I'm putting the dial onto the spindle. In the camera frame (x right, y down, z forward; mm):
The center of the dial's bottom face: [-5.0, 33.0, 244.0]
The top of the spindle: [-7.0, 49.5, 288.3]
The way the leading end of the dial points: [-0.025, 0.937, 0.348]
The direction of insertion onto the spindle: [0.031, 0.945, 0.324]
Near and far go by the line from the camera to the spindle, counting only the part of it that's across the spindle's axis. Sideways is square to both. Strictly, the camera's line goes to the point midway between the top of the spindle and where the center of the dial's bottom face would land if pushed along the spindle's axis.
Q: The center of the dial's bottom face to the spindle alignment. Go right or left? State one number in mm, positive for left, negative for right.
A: +1
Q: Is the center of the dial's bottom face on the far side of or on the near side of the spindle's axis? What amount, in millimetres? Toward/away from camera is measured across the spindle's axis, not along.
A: 37 mm to the near side
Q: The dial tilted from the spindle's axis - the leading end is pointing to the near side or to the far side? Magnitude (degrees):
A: 2 degrees to the far side
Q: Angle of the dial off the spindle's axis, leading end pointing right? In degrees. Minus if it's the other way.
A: -3
